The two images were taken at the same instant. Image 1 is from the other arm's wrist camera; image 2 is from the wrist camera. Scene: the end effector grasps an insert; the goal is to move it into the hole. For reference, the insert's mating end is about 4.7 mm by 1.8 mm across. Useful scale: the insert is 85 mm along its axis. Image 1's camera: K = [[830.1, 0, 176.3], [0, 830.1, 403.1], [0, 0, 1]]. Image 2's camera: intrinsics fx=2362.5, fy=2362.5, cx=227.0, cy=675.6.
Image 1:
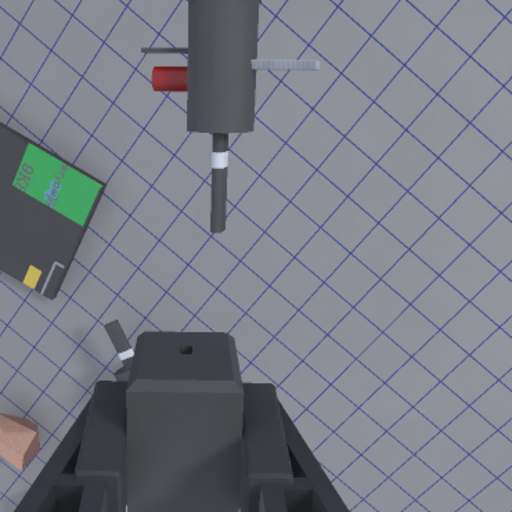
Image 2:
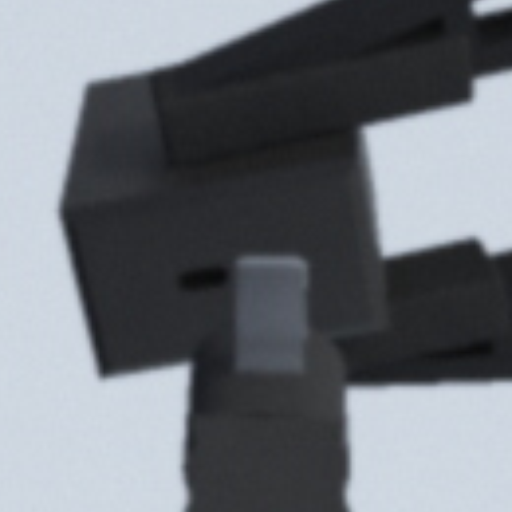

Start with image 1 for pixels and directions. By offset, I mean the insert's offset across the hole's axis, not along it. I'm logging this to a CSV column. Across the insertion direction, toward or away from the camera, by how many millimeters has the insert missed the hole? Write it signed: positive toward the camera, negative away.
7.0
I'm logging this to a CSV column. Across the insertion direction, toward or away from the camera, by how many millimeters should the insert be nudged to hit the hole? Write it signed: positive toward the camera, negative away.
-7.0
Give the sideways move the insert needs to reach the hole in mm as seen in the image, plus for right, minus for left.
-4.6 mm
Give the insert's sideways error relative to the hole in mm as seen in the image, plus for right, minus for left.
+4.6 mm
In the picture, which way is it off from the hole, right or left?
right
